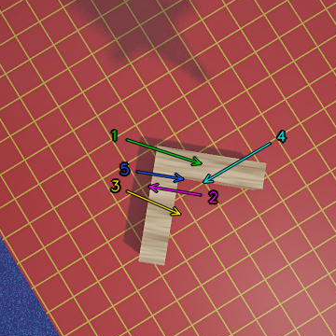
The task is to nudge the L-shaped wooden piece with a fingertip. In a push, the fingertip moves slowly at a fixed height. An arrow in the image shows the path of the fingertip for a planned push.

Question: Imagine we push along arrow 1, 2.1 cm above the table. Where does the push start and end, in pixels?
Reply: From [126, 139] to [200, 163]

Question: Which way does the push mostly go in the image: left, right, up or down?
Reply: right

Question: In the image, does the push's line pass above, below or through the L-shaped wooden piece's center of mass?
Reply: Above it

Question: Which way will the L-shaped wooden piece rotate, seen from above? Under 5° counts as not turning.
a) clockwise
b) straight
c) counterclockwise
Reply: a
